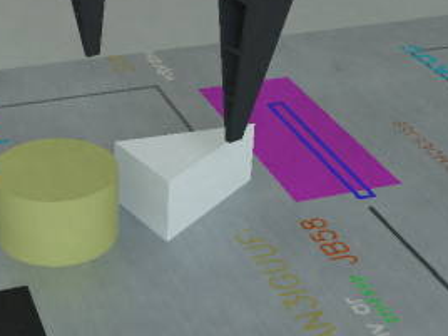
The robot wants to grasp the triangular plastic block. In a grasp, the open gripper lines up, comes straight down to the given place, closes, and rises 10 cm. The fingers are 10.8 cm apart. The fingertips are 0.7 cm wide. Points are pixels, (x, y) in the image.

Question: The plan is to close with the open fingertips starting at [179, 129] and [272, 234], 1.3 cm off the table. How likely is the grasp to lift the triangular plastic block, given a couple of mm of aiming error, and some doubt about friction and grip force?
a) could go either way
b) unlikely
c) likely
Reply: c
